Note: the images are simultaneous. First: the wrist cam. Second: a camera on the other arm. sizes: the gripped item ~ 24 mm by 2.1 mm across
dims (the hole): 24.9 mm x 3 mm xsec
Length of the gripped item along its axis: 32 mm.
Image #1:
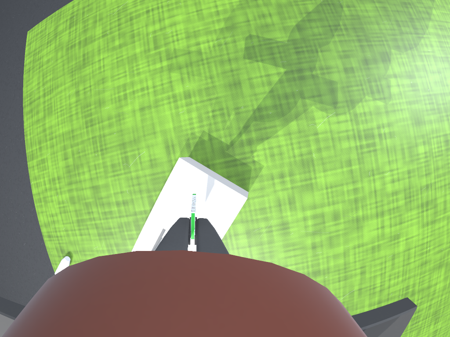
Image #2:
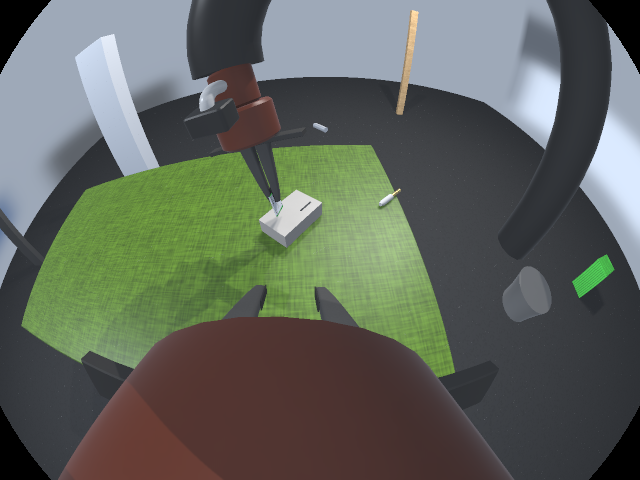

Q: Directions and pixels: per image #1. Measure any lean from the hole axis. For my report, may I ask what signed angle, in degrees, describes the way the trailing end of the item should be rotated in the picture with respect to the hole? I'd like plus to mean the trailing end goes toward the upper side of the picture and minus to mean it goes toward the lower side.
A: +7°

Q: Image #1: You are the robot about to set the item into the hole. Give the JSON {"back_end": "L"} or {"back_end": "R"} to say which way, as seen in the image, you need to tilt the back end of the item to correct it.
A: {"back_end": "L"}

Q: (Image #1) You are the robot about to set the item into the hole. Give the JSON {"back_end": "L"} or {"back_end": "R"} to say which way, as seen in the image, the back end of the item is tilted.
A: {"back_end": "R"}

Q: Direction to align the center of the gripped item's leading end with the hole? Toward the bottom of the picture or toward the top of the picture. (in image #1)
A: down

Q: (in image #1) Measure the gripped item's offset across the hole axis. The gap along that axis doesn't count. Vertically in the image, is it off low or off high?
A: High

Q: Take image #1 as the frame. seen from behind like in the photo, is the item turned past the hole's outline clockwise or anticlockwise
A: anticlockwise

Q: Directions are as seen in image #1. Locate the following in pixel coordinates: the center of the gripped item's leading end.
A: [193, 212]

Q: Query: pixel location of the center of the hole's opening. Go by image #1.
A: [157, 242]

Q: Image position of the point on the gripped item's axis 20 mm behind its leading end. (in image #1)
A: [193, 225]

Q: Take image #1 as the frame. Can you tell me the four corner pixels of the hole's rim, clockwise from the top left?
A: [163, 228], [166, 230], [153, 255], [149, 253]

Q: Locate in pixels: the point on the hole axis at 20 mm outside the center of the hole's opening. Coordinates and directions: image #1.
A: [146, 252]

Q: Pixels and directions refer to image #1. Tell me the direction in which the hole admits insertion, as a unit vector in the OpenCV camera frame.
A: [0.12, -0.06, 0.99]

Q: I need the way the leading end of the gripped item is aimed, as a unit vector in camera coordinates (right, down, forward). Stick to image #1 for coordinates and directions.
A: [-0.10, -0.18, 0.98]

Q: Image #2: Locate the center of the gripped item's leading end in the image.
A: [279, 211]

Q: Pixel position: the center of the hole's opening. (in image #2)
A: [305, 206]

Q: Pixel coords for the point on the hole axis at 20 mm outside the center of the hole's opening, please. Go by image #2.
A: [305, 196]

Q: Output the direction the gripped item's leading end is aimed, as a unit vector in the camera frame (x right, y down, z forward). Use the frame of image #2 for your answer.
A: [0.21, 0.71, 0.67]

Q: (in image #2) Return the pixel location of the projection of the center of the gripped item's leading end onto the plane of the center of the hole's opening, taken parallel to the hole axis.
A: [281, 217]

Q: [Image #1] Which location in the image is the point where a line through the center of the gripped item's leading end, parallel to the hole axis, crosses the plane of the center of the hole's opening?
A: [198, 207]

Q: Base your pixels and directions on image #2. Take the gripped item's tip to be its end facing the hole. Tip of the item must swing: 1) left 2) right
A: 1

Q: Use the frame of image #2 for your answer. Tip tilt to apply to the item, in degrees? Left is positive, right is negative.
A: +10°

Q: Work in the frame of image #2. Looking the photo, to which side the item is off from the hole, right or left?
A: Left

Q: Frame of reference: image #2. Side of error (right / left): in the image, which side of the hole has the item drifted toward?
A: Left
